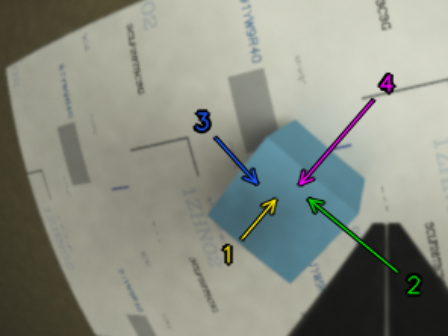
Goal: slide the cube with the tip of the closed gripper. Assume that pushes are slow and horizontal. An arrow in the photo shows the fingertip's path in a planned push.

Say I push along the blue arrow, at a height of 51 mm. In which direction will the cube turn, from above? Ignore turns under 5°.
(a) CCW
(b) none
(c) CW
b
